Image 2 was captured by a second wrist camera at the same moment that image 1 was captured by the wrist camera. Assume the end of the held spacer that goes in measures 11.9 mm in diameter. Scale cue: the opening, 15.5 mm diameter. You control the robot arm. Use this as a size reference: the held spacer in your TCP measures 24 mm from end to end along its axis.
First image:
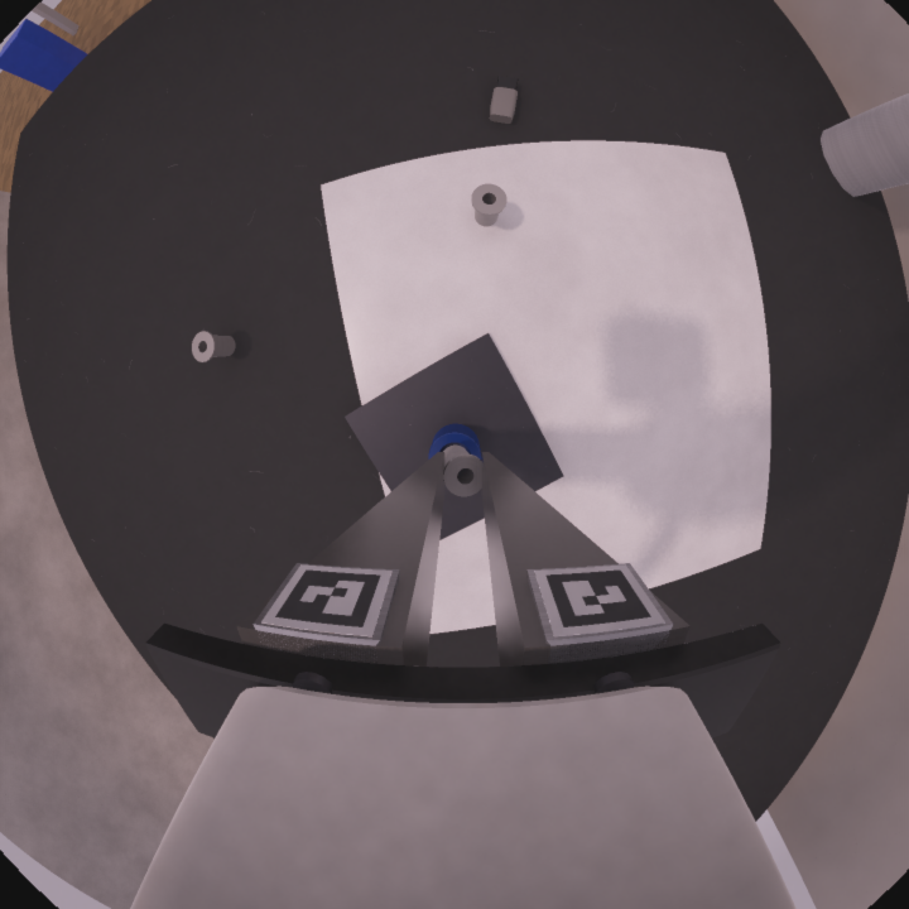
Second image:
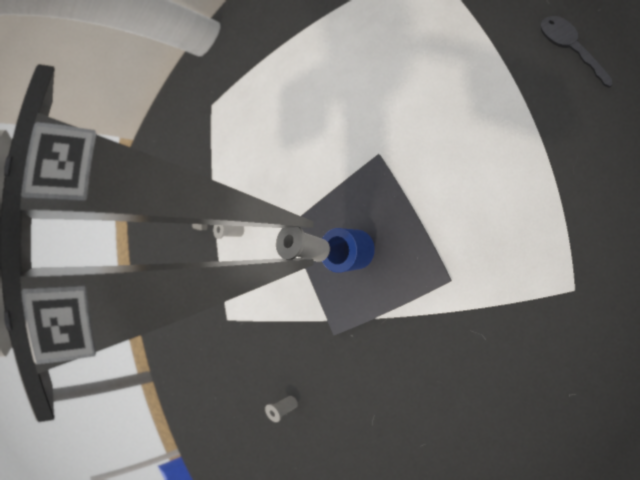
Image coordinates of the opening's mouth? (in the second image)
(337, 250)
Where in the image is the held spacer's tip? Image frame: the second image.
(319, 250)
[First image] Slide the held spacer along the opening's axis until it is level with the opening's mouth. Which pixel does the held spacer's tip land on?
(455, 451)
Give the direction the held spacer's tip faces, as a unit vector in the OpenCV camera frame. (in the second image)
[0.60, 0.18, 0.78]
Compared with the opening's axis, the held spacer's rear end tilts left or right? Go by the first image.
right
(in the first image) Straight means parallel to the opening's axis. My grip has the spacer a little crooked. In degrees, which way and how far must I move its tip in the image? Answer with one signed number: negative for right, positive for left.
-11°
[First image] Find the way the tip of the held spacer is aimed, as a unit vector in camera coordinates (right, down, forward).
[-0.18, -0.24, 0.95]
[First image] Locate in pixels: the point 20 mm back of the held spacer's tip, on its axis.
(463, 473)
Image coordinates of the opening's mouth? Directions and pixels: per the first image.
(454, 458)
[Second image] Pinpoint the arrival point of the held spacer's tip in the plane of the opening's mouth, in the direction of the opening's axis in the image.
(332, 249)
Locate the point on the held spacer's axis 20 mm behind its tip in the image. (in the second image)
(294, 242)
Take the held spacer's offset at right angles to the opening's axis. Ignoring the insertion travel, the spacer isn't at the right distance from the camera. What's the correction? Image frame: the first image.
Move it farther from the camera.
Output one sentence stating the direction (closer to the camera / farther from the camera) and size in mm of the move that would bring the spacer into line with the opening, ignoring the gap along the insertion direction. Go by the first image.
Move it 3.2 mm farther from the camera.
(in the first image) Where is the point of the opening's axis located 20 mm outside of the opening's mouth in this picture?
(453, 472)
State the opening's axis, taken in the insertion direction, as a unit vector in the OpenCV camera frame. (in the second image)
[0.61, 0.00, 0.79]
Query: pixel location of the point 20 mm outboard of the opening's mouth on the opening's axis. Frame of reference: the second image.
(314, 251)
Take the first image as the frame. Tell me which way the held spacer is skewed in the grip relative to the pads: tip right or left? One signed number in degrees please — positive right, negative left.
-11
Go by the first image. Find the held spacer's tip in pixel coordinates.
(454, 458)
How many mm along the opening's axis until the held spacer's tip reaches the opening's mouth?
11.2 mm
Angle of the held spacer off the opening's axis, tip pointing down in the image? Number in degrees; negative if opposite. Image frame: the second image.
11
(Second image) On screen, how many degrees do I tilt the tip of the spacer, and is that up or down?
11°, up
